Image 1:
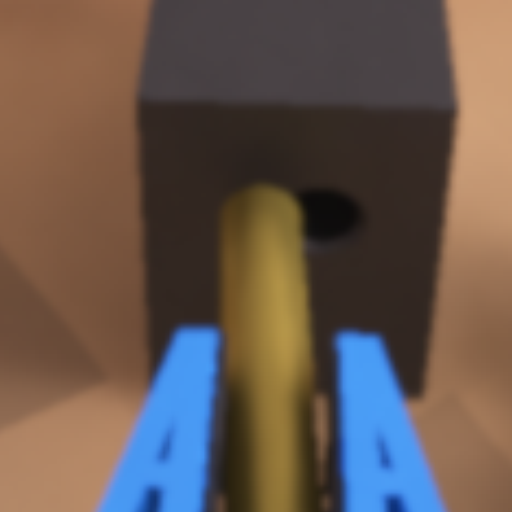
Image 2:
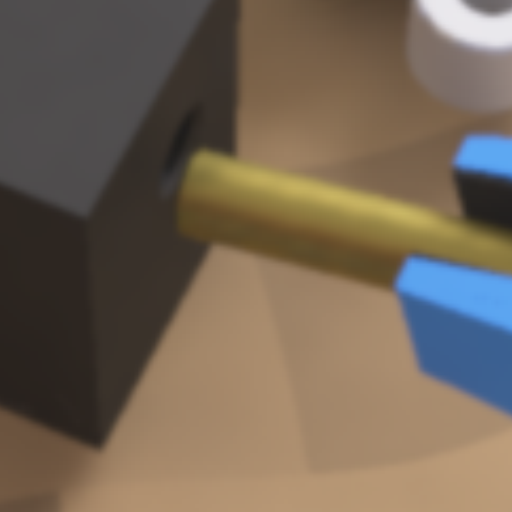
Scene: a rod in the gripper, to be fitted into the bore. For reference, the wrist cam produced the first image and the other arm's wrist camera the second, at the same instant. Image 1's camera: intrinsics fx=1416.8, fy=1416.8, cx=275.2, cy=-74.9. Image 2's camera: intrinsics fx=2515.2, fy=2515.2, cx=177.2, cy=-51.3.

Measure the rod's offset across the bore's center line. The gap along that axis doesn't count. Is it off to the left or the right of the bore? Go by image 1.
left
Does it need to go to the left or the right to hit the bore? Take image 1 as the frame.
right
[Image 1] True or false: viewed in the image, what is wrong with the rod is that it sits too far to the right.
False
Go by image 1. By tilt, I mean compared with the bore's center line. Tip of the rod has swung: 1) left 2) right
1
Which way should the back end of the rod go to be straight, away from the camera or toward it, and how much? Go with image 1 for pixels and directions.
Away from the camera, 7 degrees.
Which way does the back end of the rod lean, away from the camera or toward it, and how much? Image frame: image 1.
Toward the camera, 7 degrees.
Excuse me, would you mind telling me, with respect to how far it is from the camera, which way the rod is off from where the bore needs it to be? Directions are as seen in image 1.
Too near the camera
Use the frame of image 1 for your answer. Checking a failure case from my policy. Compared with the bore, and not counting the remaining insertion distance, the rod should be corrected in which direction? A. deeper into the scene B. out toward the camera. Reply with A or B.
A
